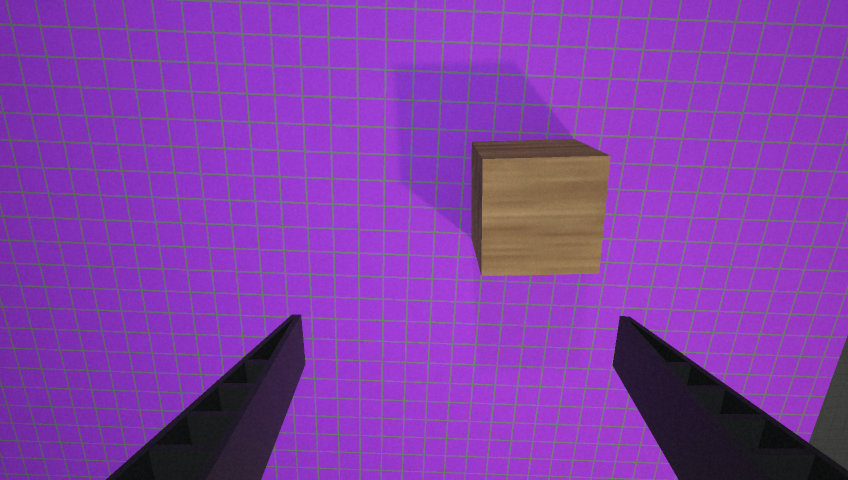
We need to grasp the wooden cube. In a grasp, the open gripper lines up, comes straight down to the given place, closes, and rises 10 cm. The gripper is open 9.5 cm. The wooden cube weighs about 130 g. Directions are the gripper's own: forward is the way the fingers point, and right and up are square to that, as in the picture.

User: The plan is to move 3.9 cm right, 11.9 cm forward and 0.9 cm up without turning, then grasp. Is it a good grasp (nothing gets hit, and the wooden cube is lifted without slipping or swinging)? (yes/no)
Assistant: yes
